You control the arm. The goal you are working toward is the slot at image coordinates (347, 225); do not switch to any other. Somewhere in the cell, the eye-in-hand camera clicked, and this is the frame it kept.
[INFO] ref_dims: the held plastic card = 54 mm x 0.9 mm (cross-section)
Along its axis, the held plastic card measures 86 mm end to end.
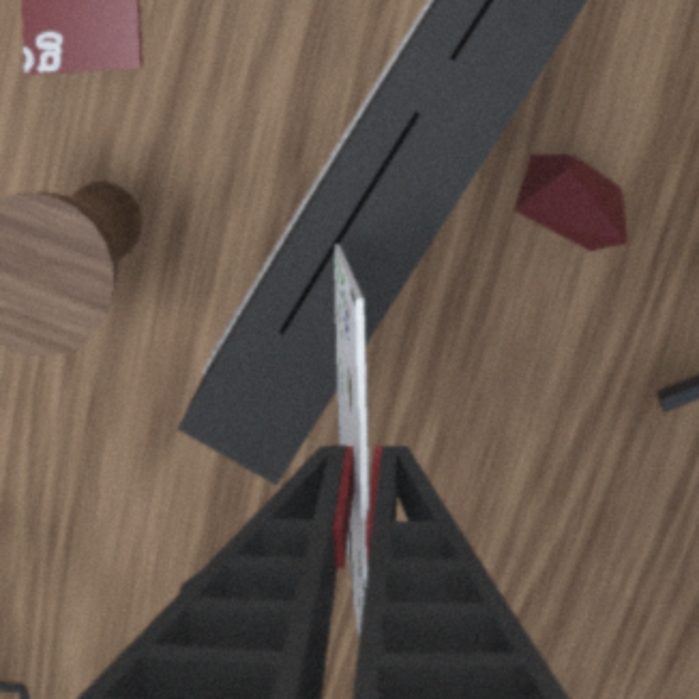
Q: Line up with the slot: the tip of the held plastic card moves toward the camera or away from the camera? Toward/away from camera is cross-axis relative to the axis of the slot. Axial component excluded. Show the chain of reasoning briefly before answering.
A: Leading end at x=339, y=378, slot at x=347, y=225
Gap along the axis ≈ 11.4 mm
Pushed straight in, it lands at x=342, y=360
Its miss has a component of 134.3 px away from the camera
Scale that way ≈ 4.68 px/mm
Offset = 134.3 / 4.68 = 28.7 mm
So: toward

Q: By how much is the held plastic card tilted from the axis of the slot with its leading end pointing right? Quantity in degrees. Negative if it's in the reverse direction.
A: -3

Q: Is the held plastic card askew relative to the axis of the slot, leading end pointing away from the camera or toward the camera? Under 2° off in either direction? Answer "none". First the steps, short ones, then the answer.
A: If it were straight, the held plastic card would be seen about 20° from end-on
It's seen about 12° from end-on
Its rear end leans 20 - 12 = 8° toward the camera, so its leading end points away from the camera
So: away

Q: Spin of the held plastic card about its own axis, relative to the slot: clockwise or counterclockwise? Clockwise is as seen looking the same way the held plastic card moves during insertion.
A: counterclockwise
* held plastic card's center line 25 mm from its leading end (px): x=344, y=406
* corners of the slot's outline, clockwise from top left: x=412, y=115, x=418, y=118, x=285, y=331, x=280, y=328
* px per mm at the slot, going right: 4.9
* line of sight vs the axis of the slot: 12°
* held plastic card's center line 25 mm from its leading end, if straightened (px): x=333, y=425
